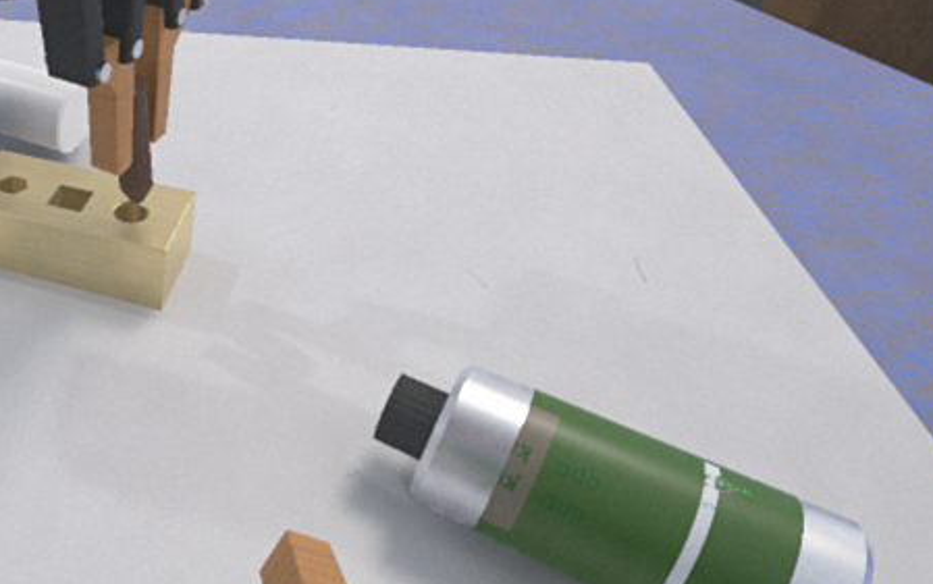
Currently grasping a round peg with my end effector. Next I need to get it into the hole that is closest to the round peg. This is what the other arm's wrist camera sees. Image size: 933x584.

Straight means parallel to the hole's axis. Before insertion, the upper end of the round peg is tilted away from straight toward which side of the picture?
Left

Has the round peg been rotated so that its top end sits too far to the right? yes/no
no

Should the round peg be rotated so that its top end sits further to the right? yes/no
yes

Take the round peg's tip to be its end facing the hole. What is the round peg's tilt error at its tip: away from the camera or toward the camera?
The tip is off by 9° away from the camera.

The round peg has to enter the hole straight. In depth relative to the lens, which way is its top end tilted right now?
Toward the lens

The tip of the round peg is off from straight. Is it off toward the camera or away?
away

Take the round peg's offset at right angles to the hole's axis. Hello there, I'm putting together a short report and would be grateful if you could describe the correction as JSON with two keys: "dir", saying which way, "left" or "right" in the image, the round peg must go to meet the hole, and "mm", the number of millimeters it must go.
{"dir": "left", "mm": 1.9}

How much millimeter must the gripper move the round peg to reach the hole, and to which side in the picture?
1.9 mm to the left

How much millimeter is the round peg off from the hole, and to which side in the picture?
1.9 mm to the right
